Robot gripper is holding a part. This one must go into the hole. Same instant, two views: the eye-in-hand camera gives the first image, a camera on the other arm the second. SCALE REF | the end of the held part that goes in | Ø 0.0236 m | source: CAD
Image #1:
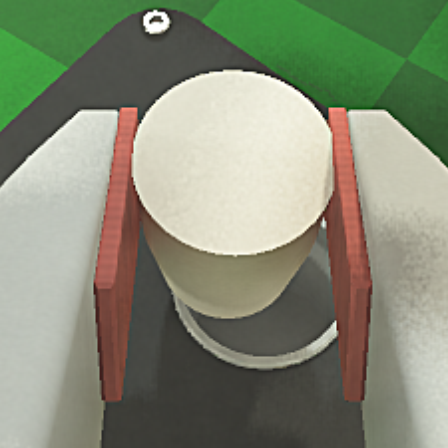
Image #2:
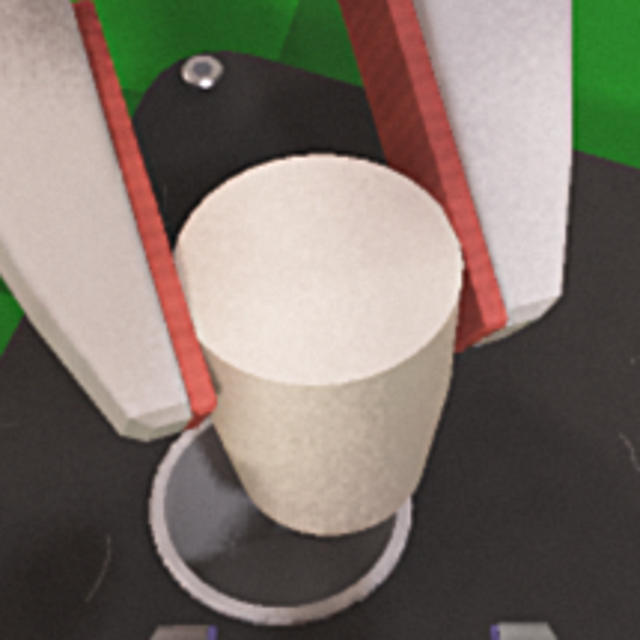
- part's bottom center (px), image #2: x=330, y=454
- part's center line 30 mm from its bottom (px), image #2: x=317, y=267
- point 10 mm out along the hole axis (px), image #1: x=265, y=247
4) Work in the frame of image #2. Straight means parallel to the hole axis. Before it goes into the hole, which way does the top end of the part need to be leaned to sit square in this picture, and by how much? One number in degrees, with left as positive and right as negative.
-2.6°
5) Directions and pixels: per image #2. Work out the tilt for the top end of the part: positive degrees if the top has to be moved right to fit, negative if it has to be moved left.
+2.6°
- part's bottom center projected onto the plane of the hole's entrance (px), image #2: x=330, y=489
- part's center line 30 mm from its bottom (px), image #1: x=234, y=159
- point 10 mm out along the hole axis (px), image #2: x=279, y=454
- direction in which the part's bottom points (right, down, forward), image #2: [0.01, 0.48, 0.88]
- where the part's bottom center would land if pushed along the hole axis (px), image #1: x=227, y=276
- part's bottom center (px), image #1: x=227, y=254
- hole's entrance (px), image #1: x=264, y=277
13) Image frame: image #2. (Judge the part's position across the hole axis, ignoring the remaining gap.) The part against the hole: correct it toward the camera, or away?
toward the camera
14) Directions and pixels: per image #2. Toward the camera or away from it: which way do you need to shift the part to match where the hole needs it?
Toward
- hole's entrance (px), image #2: x=281, y=503
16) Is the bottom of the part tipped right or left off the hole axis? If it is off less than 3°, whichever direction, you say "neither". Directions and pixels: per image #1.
neither
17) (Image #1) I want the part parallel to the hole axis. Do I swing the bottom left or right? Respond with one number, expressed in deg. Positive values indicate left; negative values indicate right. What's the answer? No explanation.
-1.9
